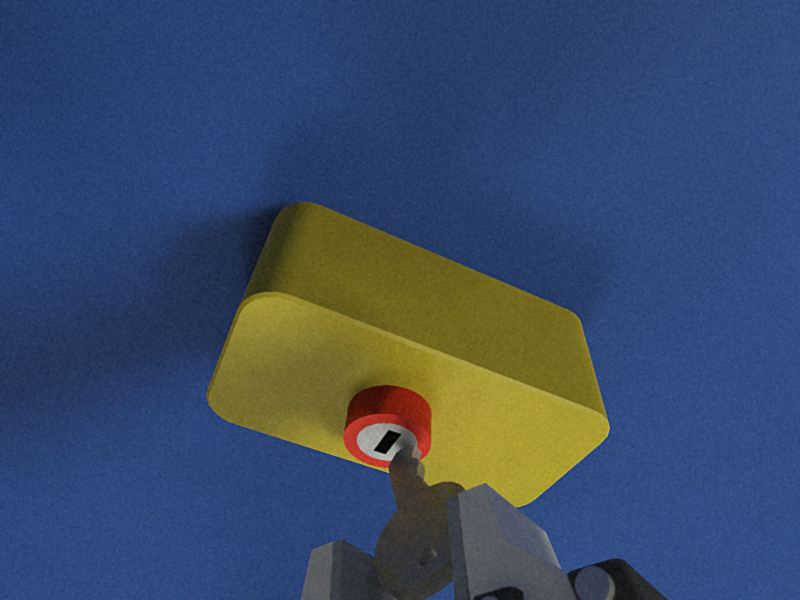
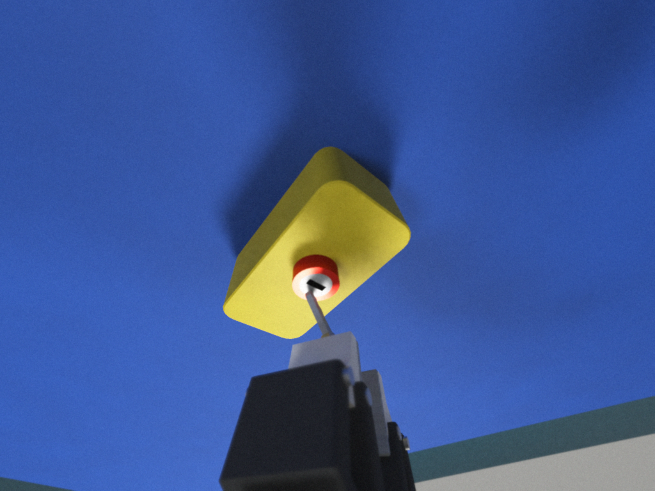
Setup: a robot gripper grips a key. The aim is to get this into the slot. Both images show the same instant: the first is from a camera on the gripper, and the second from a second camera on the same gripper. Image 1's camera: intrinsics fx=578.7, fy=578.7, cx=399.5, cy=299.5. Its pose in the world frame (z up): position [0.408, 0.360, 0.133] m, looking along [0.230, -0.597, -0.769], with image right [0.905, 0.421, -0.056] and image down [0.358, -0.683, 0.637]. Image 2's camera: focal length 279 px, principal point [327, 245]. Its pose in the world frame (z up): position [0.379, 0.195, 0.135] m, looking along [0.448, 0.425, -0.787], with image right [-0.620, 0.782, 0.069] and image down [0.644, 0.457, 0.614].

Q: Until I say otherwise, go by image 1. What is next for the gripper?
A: Swing the key's rear end 9° left and 26° away from the camera, pivoting on its tip. Turn it 29° counterclockwise, as seen from its rear end. Move the key 4.2 mm left and 2.4 mm towards the camera. Then slide it straight in.
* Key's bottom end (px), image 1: [403, 453]
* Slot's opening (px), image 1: [387, 442]
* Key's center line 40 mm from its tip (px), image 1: [435, 567]
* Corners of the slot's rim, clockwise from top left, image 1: [388, 429], [401, 433], [385, 454], [373, 450]
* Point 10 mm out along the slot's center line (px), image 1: [383, 478]
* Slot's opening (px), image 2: [316, 285]
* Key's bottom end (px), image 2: [308, 292]
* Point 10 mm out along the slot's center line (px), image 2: [317, 302]
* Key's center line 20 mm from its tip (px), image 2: [327, 332]
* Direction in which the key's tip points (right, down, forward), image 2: [-0.42, -0.75, 0.51]
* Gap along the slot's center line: 1.0 mm
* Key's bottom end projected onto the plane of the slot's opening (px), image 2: [308, 290]
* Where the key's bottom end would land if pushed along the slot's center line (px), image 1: [403, 449]
